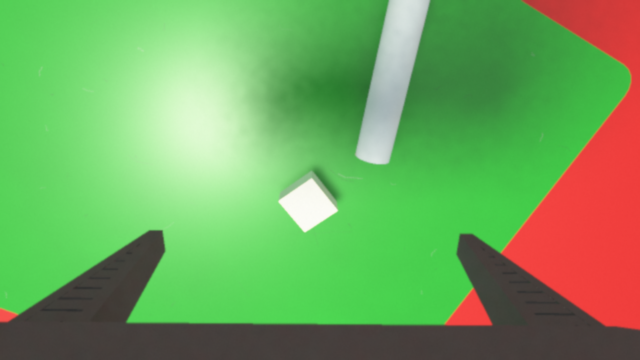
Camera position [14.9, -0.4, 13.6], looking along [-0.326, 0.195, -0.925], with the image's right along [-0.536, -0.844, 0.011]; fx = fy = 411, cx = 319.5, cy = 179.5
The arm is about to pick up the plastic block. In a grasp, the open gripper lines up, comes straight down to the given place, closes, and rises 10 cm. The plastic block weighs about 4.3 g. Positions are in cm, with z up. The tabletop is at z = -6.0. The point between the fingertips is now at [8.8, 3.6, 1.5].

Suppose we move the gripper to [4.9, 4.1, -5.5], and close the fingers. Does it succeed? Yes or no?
No

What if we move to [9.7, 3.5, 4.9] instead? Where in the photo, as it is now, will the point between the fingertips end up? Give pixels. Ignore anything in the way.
[296, 284]

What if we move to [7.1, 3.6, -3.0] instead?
[333, 218]
